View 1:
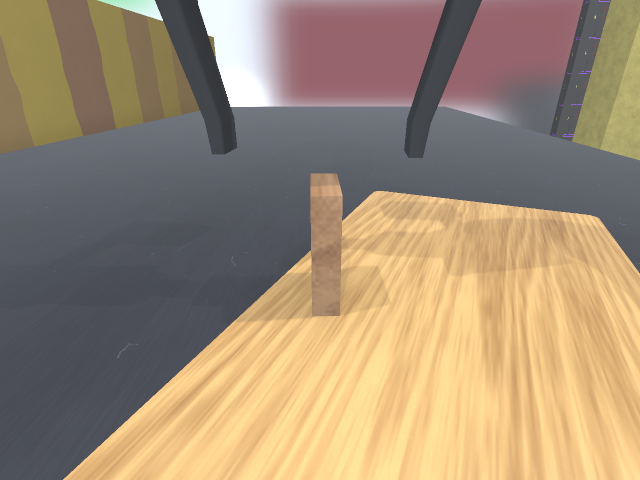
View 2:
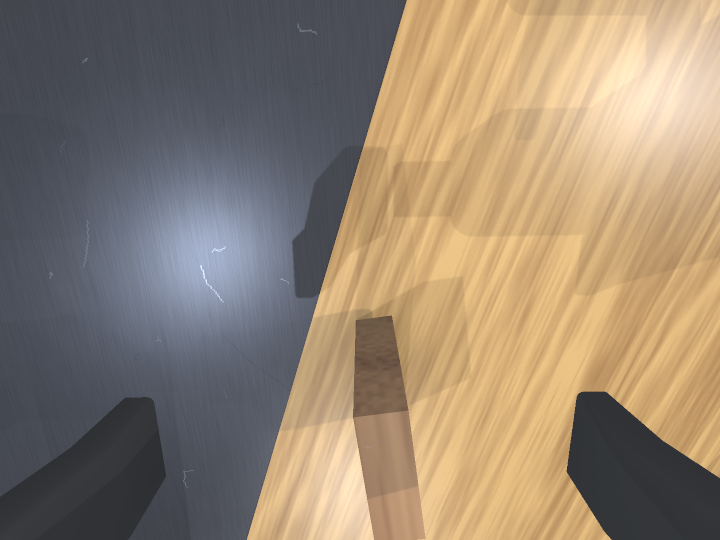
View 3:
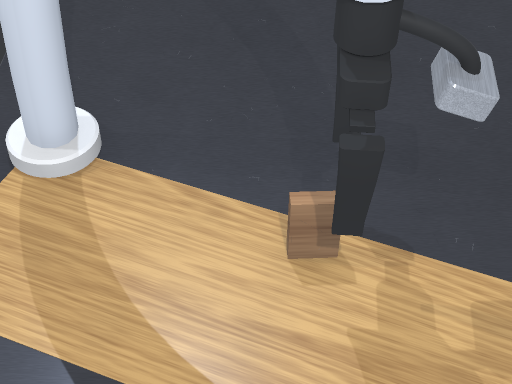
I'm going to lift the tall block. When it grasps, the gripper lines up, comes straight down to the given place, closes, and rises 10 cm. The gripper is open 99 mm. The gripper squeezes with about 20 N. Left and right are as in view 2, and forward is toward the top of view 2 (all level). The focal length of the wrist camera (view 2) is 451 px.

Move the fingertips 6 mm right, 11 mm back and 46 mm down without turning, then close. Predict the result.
It's held firmly, and lifts cleanly.

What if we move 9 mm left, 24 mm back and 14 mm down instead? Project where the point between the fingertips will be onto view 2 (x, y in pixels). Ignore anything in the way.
[331, 476]

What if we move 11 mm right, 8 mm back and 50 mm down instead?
[394, 367]

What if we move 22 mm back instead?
[364, 509]

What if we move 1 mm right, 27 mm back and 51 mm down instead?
[367, 411]

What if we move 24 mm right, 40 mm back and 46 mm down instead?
[431, 451]

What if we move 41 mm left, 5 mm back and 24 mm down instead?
[224, 400]

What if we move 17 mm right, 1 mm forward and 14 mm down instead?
[426, 402]
